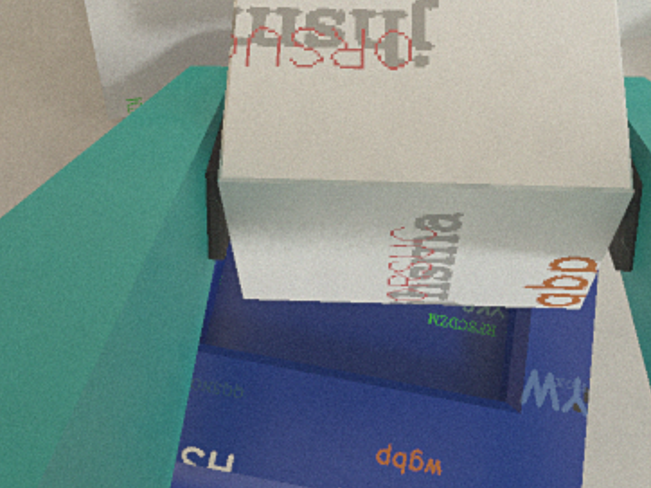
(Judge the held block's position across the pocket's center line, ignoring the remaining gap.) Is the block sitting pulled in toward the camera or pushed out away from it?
Pulled in toward the camera, 2.1 mm.
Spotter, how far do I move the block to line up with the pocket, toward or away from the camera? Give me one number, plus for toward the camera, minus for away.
-2.1 mm
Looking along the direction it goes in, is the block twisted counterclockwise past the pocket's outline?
Yes.
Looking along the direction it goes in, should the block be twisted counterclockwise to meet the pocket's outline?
No.
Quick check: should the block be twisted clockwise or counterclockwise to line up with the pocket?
clockwise
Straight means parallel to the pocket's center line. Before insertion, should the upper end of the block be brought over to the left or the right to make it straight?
right
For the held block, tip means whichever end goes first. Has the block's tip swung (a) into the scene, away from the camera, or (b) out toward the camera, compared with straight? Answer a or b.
a
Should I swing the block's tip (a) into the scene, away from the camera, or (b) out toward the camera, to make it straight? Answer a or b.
b
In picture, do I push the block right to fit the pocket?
No
